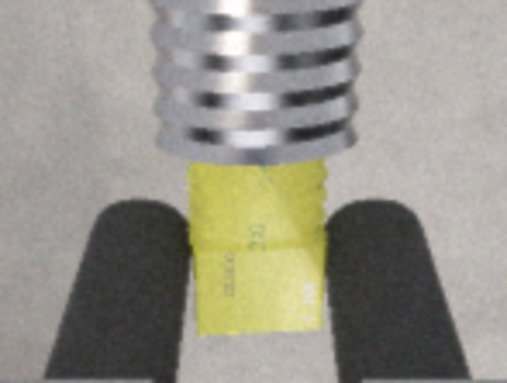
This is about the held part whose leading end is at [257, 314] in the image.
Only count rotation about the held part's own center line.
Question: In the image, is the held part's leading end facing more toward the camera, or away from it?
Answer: away
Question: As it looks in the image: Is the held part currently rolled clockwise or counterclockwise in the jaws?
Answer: counterclockwise
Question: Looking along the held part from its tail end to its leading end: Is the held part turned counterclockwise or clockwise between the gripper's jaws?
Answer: counterclockwise
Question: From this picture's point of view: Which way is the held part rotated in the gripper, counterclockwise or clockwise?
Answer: counterclockwise
